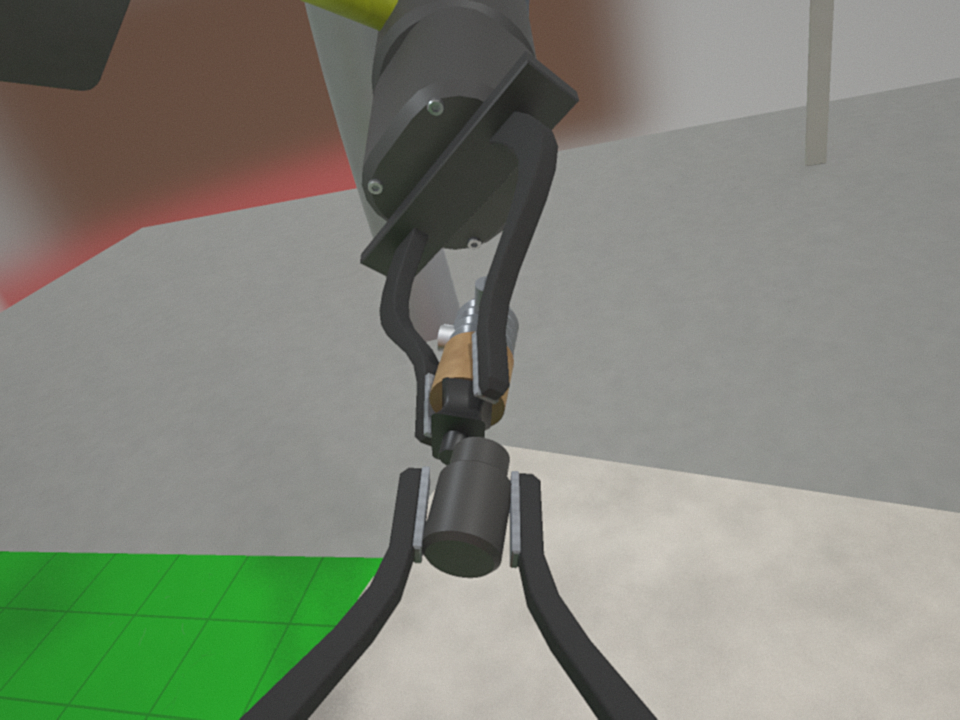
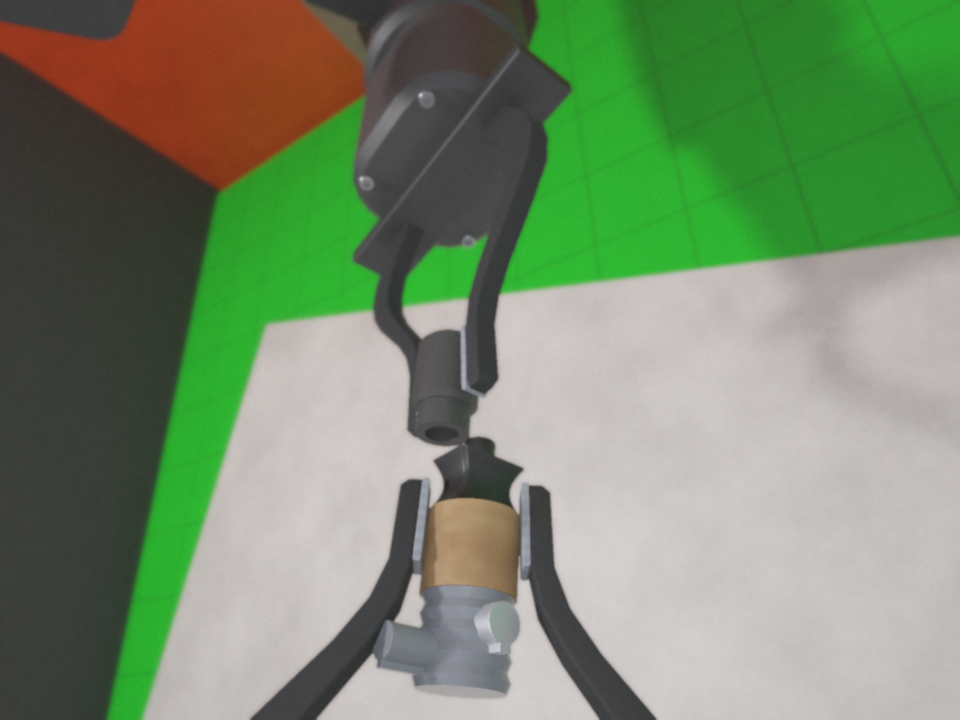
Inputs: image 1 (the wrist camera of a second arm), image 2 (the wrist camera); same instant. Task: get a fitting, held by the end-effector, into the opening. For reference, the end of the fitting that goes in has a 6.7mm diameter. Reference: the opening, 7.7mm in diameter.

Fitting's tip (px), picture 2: (480, 443)
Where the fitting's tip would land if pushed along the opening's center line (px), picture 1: (450, 467)
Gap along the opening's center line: 2.5 mm
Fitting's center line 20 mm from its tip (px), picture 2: (473, 534)
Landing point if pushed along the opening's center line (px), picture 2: (480, 432)
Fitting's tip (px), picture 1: (453, 459)

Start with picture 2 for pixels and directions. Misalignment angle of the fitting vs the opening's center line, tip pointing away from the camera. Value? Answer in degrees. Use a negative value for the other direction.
1
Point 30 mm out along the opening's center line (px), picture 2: (429, 575)
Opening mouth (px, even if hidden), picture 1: (481, 456)
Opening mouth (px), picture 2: (442, 434)
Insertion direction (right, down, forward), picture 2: [0.05, -0.83, 0.56]

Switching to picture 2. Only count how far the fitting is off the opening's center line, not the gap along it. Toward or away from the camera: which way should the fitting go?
Away from the camera

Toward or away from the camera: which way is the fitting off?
Toward the camera
